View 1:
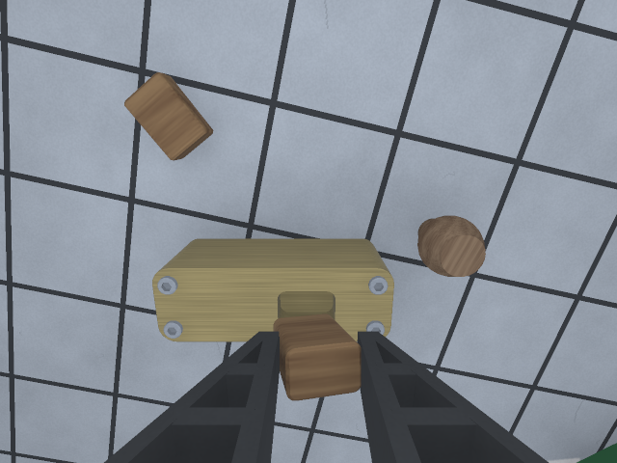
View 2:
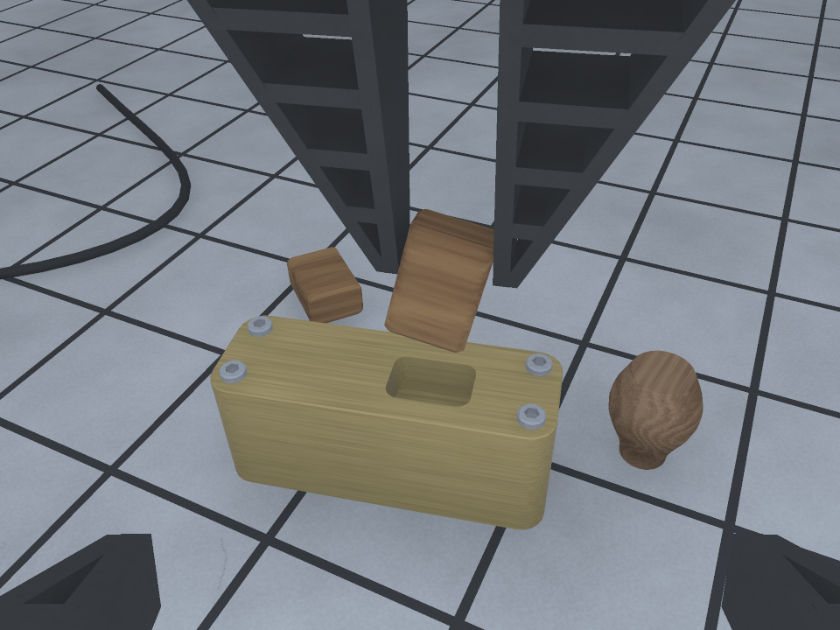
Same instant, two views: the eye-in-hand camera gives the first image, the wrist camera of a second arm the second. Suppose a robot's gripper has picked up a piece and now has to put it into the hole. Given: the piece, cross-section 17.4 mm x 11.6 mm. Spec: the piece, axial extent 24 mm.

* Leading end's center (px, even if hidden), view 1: [303, 335]
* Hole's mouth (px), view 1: [306, 309]
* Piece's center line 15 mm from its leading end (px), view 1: [315, 355]
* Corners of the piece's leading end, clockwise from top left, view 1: [275, 320], [329, 315], [330, 349], [276, 355]
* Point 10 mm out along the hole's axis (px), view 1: [306, 326]
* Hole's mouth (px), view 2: [431, 380]
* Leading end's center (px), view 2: [426, 330]
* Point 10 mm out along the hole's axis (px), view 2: [430, 347]
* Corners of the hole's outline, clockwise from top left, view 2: [397, 354], [478, 366], [468, 408], [382, 395]
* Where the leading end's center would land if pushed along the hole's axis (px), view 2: [427, 380]
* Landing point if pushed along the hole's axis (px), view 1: [304, 309]
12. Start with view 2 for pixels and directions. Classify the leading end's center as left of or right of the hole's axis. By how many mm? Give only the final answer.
0.8 mm left
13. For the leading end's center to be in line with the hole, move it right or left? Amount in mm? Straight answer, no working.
0.8 mm right
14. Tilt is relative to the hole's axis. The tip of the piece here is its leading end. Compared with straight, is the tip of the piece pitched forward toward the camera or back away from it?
The tip is pitched forward toward the camera.
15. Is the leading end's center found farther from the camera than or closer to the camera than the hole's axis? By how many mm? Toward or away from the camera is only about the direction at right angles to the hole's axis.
0.2 mm farther
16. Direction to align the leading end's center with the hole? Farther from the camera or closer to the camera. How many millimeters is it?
0.2 mm closer
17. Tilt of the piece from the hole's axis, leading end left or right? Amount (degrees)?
15° left
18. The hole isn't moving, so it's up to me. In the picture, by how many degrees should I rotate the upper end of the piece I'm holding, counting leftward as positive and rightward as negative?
15°
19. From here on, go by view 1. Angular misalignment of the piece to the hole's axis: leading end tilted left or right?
Left
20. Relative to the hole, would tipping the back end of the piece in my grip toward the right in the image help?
No
